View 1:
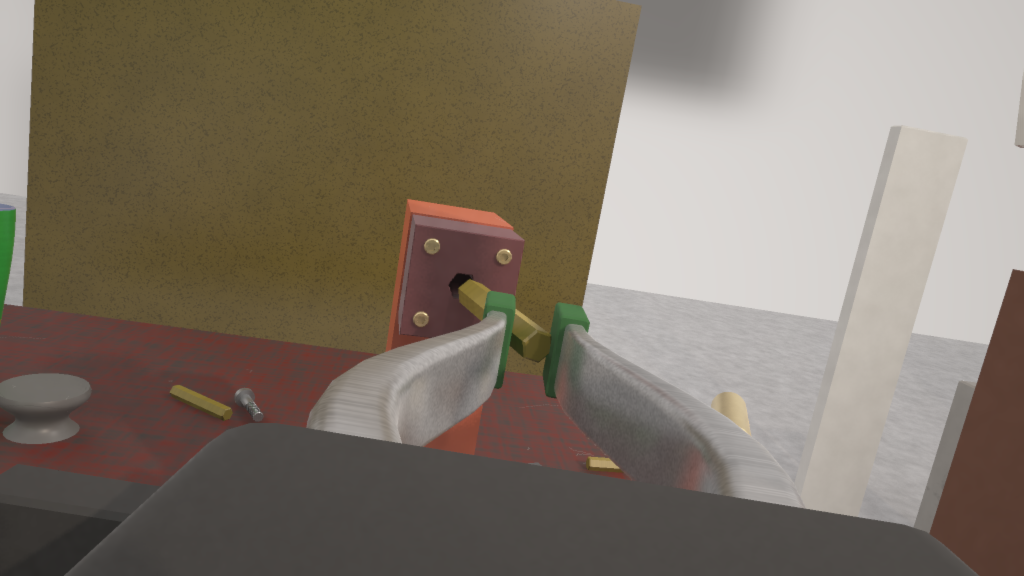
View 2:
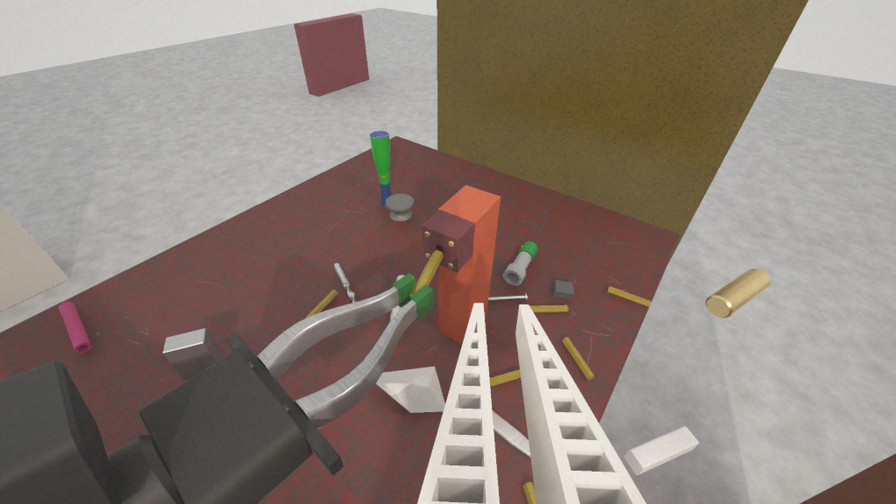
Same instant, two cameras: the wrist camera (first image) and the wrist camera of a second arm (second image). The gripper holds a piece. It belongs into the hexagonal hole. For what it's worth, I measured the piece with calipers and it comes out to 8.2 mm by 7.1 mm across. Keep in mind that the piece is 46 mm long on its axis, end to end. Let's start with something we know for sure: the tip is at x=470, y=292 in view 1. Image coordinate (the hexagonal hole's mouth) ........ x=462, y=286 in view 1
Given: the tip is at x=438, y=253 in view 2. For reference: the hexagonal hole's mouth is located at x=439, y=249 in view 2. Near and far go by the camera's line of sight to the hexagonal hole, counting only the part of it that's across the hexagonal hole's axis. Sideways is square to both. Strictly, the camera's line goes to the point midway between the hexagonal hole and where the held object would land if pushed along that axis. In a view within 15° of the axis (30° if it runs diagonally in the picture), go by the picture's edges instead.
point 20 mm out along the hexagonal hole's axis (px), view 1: x=470, y=303
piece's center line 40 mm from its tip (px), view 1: x=527, y=338
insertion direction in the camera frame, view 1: [-0.17, -0.22, 0.96]
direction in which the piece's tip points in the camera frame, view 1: [-0.39, -0.26, 0.88]
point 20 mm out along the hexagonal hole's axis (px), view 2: x=424, y=264
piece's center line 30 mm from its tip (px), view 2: x=424, y=281
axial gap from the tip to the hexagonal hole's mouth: 4.2 mm
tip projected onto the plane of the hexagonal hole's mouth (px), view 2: x=441, y=250
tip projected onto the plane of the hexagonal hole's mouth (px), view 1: x=468, y=289
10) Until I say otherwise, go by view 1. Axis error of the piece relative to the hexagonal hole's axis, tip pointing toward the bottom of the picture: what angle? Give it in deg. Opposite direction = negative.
-3
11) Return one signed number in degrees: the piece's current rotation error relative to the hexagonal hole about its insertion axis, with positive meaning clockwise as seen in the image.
15
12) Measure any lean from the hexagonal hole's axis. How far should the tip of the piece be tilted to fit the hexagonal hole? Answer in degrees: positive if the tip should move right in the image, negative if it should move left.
+13°
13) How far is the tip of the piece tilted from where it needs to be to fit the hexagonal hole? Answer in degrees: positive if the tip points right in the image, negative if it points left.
-13°
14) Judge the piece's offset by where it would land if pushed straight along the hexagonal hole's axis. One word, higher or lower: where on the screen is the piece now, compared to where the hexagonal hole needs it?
lower
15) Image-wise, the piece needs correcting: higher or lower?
Higher
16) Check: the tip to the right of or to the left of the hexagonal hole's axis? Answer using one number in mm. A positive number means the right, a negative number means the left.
+1.7
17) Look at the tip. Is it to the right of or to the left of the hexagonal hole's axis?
right
